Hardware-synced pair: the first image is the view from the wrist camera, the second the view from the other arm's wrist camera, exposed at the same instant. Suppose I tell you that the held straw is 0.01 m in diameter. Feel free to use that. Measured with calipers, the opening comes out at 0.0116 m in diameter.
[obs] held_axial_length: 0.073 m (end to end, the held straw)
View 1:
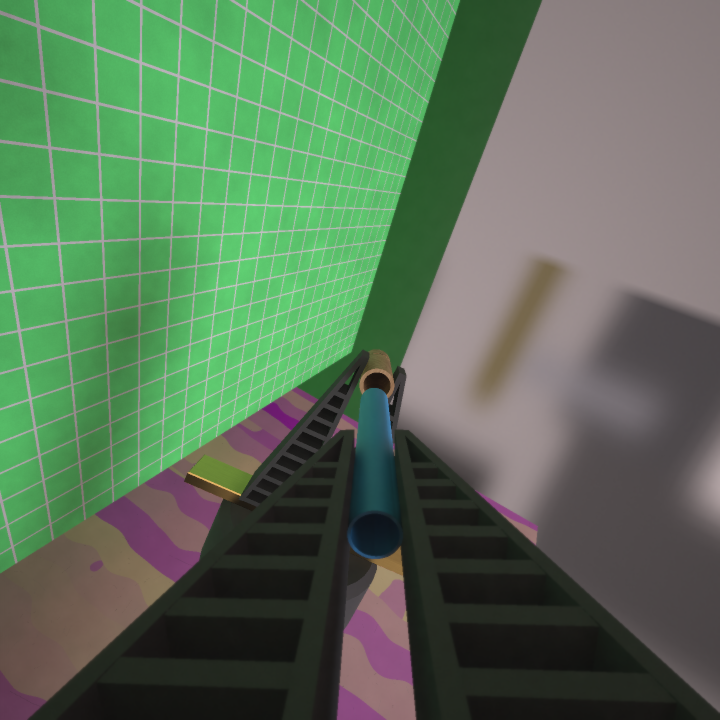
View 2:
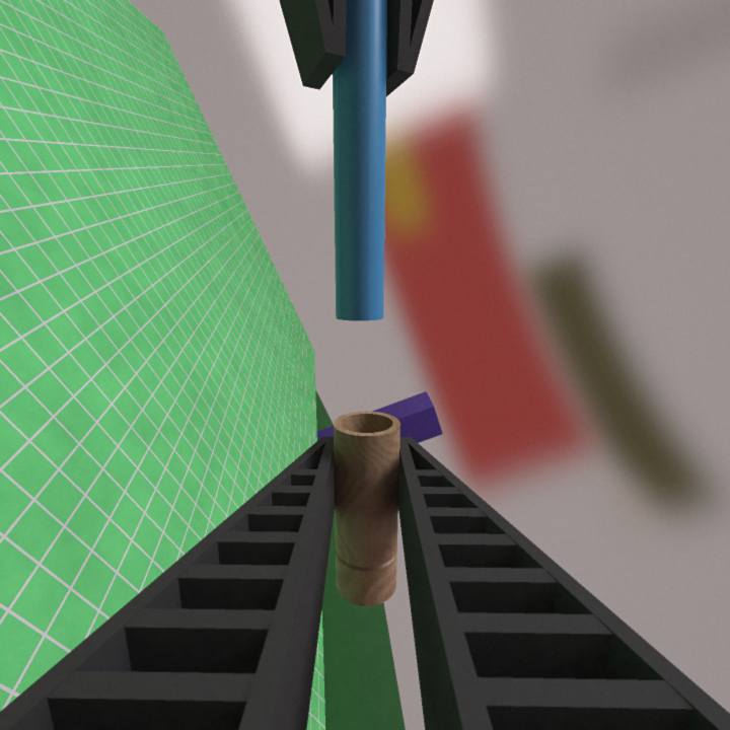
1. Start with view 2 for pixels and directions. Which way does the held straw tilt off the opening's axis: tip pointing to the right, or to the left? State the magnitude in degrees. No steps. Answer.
0°
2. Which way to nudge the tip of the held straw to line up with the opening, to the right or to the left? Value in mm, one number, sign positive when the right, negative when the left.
1.5
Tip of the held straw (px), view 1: [374, 400]
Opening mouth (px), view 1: [376, 385]
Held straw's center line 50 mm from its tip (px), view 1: [374, 469]
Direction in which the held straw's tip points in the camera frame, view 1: [0.05, -0.22, 0.97]
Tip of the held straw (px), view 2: [359, 318]
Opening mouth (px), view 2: [366, 422]
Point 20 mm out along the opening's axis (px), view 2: [367, 332]
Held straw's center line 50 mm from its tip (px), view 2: [359, 41]
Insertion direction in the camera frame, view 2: [0.00, 0.98, 0.22]
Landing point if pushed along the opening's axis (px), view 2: [359, 421]
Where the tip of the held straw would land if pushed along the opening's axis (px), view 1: [374, 383]
